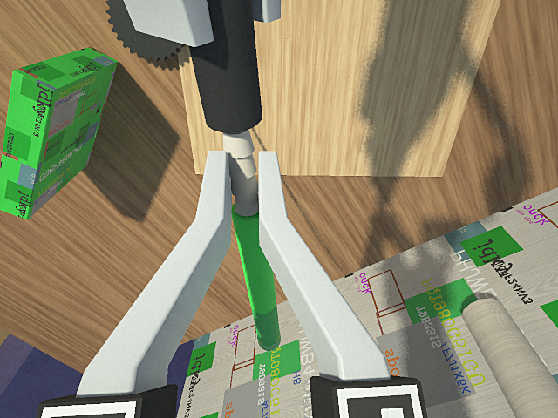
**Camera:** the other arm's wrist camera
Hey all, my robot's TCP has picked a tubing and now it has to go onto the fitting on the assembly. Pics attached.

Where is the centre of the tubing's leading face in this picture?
(234, 119)

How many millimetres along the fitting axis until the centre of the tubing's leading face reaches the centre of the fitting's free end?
2 mm

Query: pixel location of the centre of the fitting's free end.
(235, 128)

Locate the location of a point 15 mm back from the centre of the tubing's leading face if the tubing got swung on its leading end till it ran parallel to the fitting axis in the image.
(224, 57)

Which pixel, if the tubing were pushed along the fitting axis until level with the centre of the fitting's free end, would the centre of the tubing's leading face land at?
(235, 128)

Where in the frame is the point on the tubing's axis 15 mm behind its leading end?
(224, 57)

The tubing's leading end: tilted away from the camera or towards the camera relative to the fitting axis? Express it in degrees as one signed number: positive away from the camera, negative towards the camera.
0

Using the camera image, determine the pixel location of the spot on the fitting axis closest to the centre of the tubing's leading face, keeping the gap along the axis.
(234, 119)
